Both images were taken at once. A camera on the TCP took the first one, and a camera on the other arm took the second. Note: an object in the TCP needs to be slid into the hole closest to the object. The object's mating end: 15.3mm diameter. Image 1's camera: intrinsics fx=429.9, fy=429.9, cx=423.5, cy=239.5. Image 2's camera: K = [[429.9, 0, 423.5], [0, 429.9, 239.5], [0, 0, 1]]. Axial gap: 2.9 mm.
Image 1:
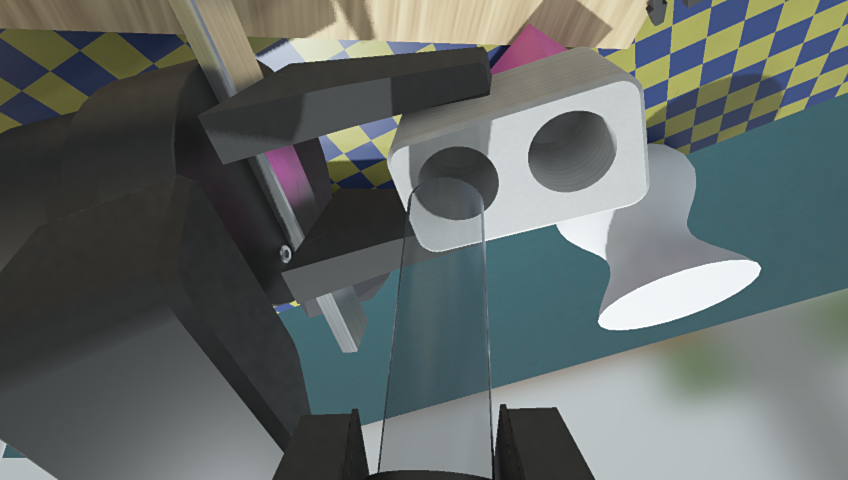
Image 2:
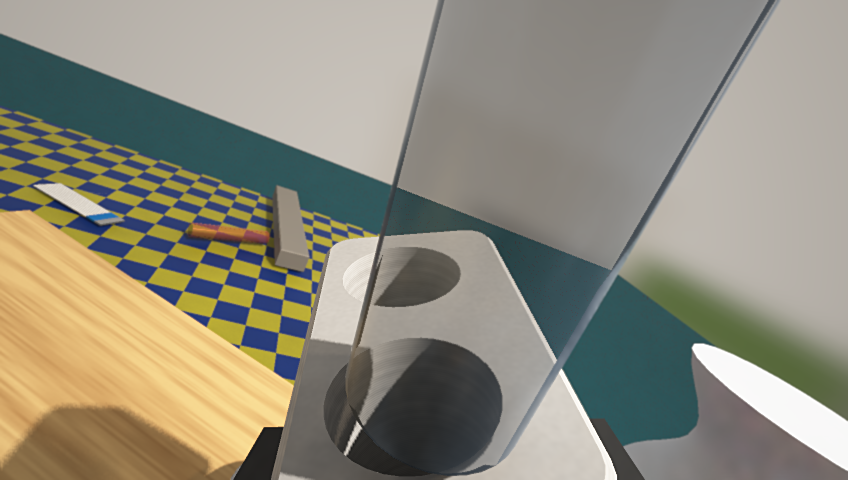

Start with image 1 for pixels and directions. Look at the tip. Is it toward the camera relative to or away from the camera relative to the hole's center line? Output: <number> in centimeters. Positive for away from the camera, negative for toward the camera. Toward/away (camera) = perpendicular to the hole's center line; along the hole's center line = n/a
0.25
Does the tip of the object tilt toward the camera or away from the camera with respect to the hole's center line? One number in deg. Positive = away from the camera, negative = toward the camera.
-18
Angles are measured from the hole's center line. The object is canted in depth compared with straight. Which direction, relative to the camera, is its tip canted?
Toward the camera
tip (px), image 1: (445, 202)
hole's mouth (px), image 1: (457, 185)
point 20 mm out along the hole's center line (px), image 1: (458, 237)
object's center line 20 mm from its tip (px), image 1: (442, 285)
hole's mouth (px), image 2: (413, 394)
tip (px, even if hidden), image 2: (432, 394)
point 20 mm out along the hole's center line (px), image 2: (399, 195)
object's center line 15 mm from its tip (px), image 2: (491, 249)
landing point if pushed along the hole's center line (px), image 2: (433, 418)
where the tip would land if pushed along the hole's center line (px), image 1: (445, 195)
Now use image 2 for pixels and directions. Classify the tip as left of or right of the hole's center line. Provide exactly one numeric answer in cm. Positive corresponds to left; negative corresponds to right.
-0.18
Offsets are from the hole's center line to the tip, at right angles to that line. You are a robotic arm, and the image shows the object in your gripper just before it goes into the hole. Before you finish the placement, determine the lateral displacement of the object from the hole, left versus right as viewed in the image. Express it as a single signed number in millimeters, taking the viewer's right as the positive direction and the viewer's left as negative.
+1.8 mm
